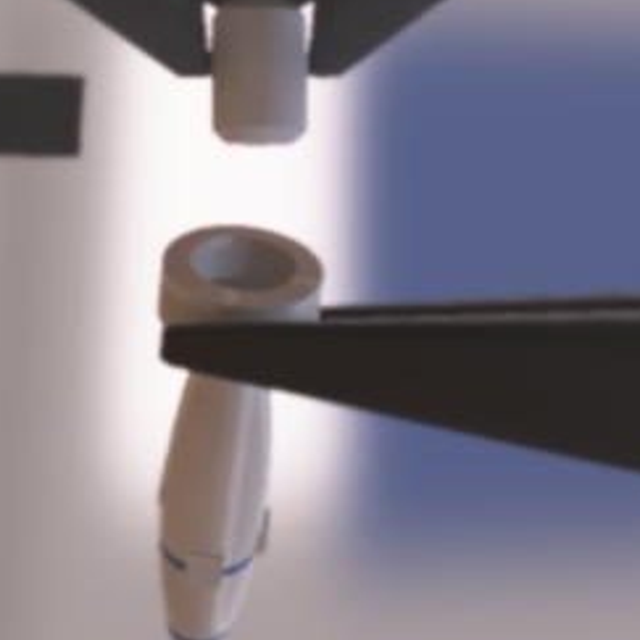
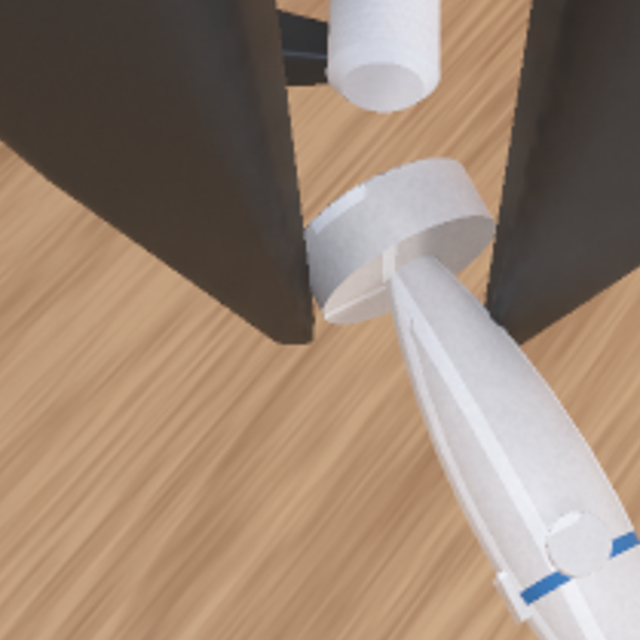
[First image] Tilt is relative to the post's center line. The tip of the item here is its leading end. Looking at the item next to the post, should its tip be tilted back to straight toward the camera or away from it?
Its tip should be tilted back away from the camera.

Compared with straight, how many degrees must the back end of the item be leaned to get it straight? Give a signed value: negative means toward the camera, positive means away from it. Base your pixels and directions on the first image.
-29°

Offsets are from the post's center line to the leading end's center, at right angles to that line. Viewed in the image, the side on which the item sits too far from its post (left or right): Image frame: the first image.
Left

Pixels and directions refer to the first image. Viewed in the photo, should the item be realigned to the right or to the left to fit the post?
Right

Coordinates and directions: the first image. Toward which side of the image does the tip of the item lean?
Right

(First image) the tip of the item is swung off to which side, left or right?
right

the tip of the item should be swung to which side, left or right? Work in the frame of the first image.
left
